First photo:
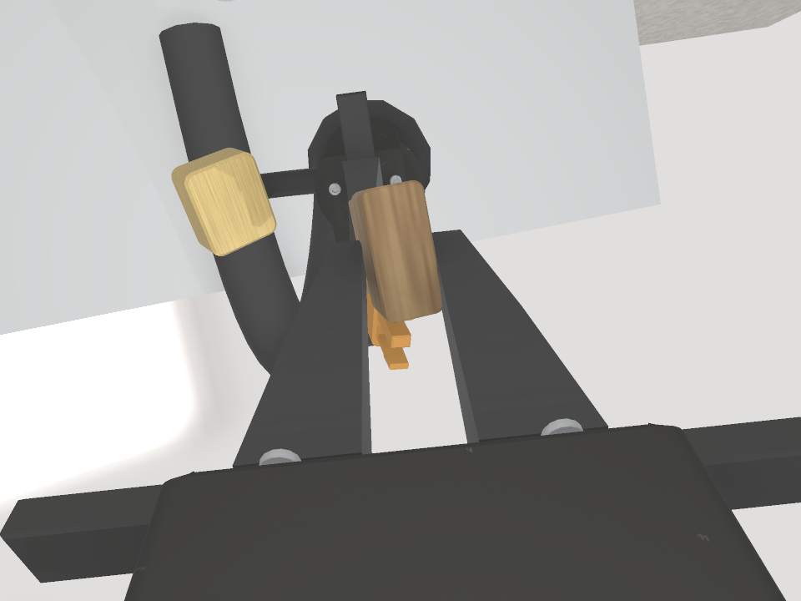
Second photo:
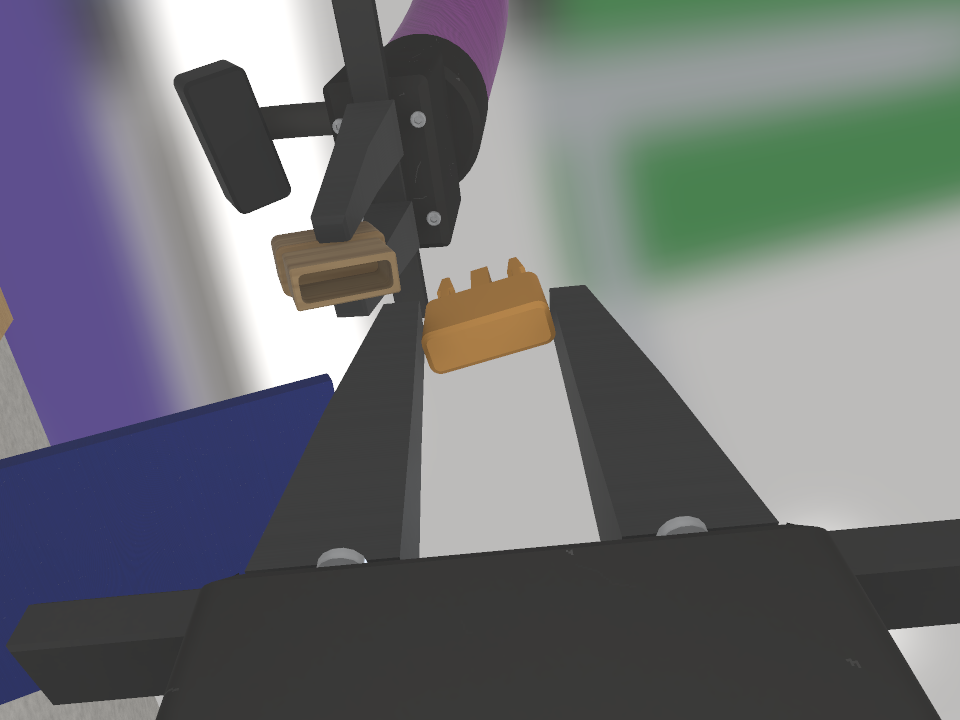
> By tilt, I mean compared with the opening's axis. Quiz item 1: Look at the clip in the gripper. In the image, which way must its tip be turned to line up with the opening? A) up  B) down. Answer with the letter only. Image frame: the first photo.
A
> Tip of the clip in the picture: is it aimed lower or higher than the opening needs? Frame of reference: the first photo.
lower
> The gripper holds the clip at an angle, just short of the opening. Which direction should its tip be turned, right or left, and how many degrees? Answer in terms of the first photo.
Left, 3 degrees
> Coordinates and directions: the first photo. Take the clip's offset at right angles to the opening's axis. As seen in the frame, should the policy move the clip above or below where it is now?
Above
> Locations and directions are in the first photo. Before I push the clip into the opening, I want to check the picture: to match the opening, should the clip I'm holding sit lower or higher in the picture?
higher
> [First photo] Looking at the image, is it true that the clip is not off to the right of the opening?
No
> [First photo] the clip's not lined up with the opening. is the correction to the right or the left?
to the left
